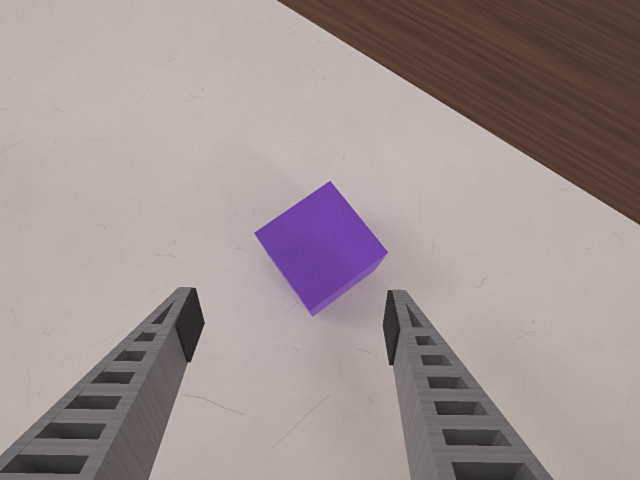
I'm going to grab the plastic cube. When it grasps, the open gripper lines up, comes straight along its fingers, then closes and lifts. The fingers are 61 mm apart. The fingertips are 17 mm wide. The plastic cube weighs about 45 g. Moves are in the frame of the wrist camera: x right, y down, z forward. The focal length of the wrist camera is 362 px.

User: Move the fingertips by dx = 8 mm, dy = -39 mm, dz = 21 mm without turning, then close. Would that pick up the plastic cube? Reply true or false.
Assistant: false
